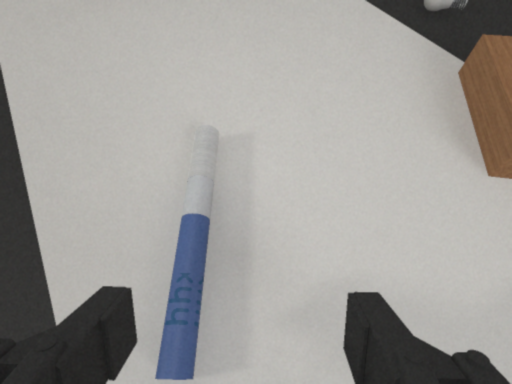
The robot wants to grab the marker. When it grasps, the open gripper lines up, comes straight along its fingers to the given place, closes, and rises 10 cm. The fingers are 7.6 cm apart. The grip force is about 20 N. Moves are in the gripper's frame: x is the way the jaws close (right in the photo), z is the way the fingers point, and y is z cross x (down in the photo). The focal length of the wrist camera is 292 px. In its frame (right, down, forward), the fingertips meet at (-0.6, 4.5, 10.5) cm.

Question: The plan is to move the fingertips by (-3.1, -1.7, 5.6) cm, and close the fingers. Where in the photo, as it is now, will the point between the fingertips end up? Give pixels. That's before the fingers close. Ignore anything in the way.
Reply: (191, 219)

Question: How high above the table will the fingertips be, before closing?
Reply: 1.5 cm

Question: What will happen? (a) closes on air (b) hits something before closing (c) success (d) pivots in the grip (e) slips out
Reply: c
